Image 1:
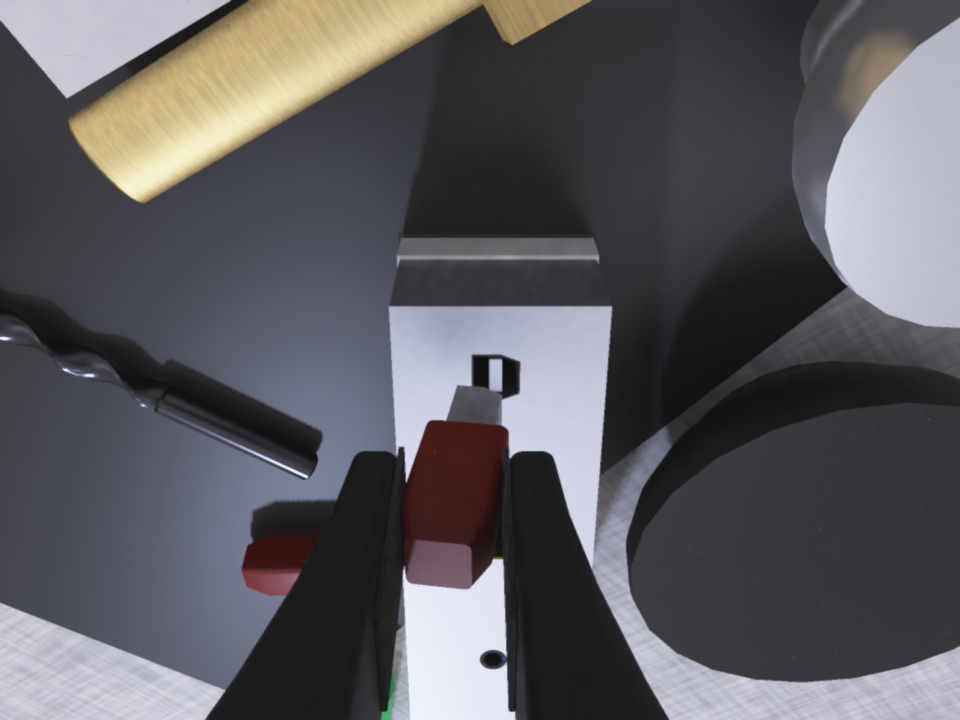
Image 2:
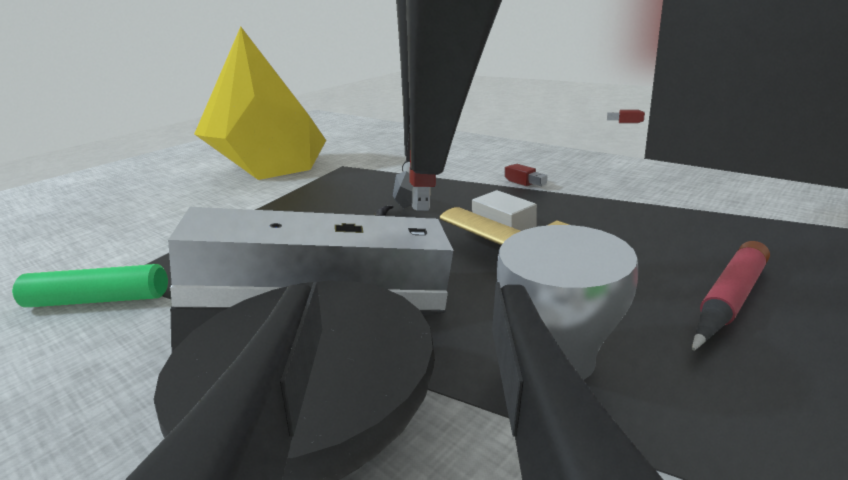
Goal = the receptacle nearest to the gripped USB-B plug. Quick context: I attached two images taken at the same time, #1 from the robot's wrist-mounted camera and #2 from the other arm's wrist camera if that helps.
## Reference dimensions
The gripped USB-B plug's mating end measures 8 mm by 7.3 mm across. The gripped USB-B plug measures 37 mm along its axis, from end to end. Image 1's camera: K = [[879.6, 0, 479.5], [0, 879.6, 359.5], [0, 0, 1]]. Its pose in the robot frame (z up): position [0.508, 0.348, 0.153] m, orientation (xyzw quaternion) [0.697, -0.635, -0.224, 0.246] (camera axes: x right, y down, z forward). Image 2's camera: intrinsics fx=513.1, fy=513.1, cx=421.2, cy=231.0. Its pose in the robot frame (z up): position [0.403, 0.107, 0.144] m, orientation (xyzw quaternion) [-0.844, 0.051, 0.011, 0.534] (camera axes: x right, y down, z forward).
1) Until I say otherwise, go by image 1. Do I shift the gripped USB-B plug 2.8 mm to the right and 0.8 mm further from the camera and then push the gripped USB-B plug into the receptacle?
No. Tilt the gripped USB-B plug's back end 9 degrees to the right and 3 degrees nearer to the camera, pivoting on its tip. Then make that move, and push it straight in.
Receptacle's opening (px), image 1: (495, 377)
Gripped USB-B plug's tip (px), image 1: (479, 406)
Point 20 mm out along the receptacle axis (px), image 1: (497, 440)
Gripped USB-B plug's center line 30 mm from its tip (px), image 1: (447, 530)
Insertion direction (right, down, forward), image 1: [0.00, -0.46, 0.89]
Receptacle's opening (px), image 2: (418, 231)
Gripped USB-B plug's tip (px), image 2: (421, 208)
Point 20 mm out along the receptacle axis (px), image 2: (423, 193)
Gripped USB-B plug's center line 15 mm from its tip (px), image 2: (422, 178)
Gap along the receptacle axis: 11.1 mm
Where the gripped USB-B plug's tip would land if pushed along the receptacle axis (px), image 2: (418, 229)
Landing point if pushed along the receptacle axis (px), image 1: (479, 373)

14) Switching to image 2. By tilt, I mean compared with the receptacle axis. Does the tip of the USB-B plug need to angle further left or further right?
Further left

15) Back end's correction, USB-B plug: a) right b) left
a
